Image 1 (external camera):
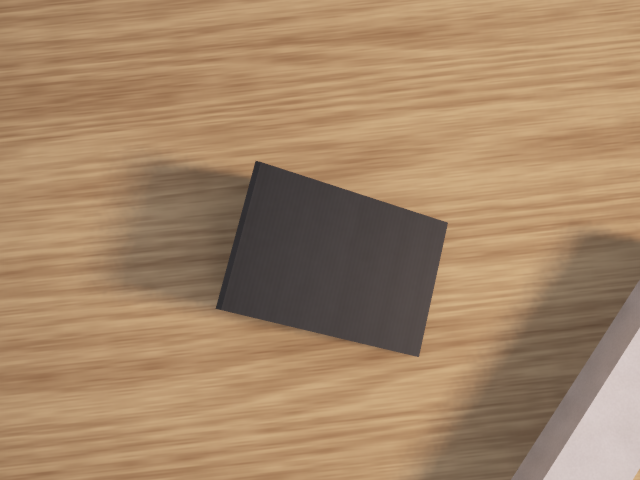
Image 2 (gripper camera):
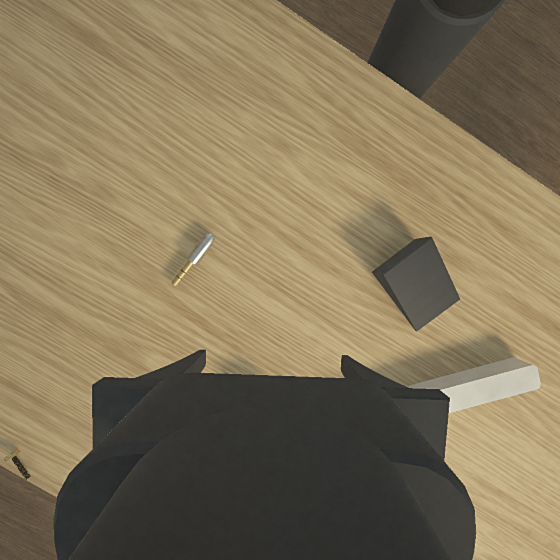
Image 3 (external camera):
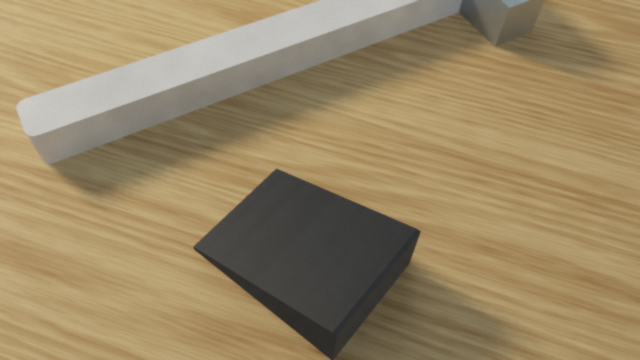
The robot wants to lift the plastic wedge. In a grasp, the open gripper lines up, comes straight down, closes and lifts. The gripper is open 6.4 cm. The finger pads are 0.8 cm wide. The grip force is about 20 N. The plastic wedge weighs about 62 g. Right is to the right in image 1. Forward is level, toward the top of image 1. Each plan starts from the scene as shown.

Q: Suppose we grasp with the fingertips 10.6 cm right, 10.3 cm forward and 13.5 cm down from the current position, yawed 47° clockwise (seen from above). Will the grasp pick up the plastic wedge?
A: No.

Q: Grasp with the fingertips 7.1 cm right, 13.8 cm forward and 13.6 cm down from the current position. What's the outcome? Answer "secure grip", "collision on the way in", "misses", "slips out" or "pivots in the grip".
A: slips out

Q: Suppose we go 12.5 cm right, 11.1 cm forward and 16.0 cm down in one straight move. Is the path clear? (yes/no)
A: no

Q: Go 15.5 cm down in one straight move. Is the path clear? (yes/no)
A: no
